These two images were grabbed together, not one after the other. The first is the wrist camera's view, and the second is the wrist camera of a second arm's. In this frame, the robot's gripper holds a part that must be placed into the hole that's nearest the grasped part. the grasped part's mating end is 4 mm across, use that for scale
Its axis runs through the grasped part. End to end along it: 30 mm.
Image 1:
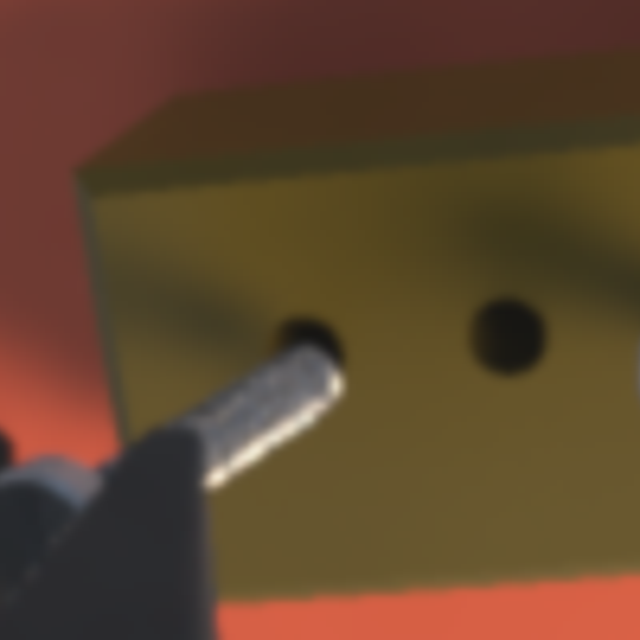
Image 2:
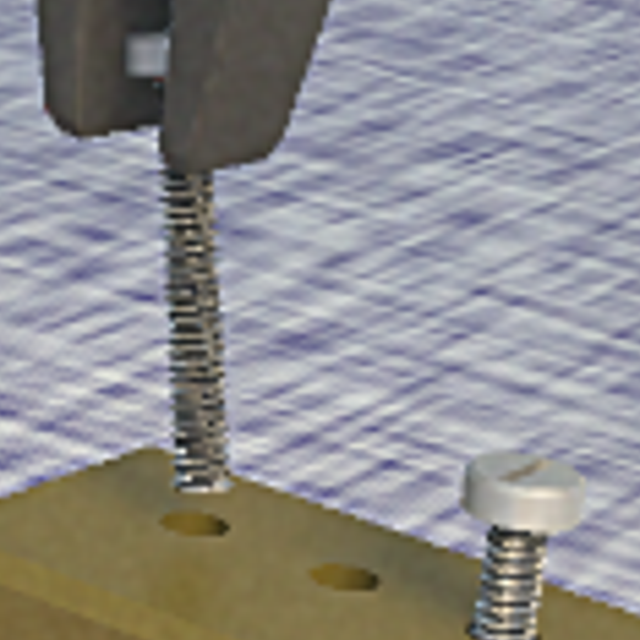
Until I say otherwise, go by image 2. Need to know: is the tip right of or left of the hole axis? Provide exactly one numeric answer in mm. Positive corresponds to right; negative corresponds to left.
0.2

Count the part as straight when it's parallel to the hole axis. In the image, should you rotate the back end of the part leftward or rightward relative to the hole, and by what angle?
Rightward, 9°

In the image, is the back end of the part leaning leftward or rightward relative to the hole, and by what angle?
Leftward, 9°

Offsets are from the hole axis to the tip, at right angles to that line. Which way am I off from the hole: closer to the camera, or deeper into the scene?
Closer to the camera.

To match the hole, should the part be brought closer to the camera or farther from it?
Farther

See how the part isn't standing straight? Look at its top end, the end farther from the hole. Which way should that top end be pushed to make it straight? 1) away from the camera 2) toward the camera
2
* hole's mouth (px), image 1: [304, 354]
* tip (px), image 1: [308, 379]
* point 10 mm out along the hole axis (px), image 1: [269, 408]
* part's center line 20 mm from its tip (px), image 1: [141, 484]
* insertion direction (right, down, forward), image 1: [0.00, -0.25, 0.97]
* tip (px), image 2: [202, 488]
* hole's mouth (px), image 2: [194, 524]
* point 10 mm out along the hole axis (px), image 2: [211, 381]
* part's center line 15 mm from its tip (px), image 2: [192, 262]
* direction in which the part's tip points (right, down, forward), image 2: [0.05, 1.00, 0.07]
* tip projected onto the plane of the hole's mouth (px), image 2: [197, 529]
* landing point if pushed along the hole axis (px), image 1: [317, 364]
